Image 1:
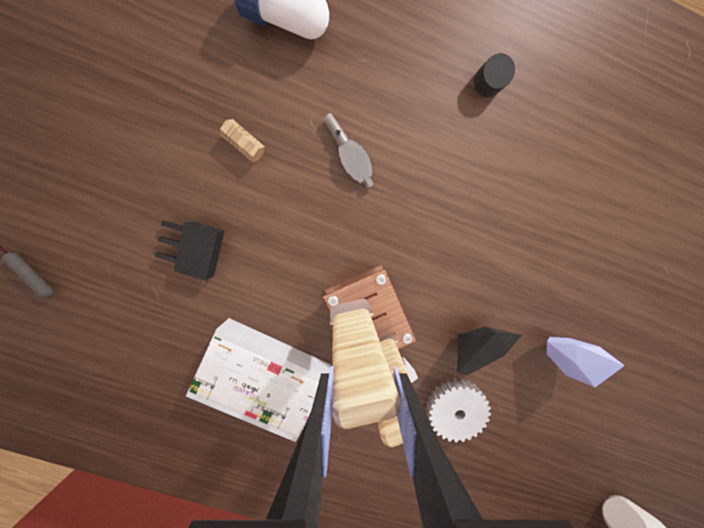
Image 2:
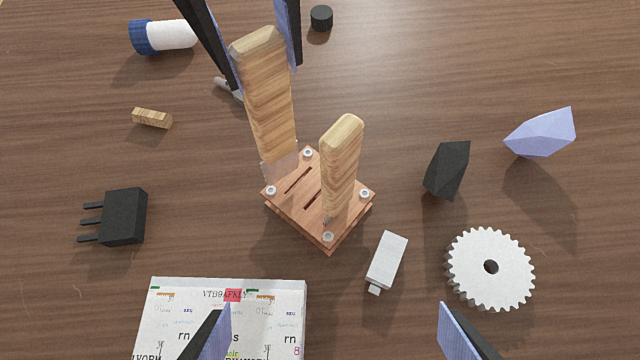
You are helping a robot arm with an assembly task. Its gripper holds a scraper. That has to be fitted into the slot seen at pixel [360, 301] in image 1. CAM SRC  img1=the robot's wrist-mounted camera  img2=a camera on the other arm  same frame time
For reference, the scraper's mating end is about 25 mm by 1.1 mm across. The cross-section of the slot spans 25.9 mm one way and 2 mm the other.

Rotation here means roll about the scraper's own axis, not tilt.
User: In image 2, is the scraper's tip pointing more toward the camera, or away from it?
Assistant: Away
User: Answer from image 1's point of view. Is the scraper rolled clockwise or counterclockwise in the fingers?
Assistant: Counterclockwise
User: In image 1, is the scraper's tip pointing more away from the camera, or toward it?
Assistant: Away
